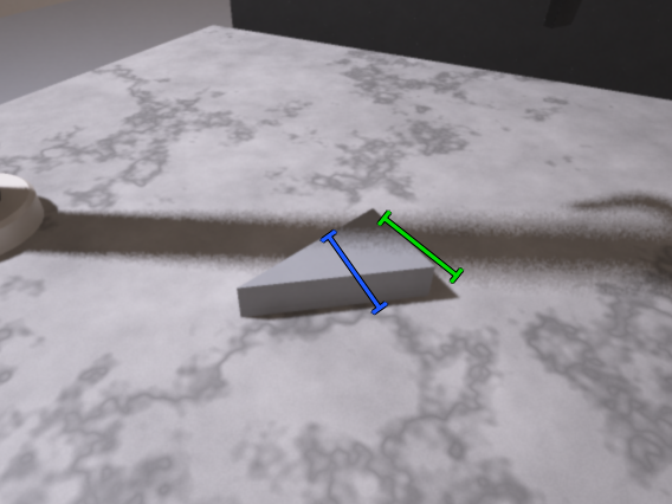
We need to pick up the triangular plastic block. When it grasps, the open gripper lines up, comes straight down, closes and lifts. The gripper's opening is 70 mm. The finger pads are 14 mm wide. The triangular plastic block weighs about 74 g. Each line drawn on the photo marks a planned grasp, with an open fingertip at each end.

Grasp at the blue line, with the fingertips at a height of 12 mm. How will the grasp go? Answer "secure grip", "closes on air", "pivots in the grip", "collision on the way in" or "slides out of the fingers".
secure grip
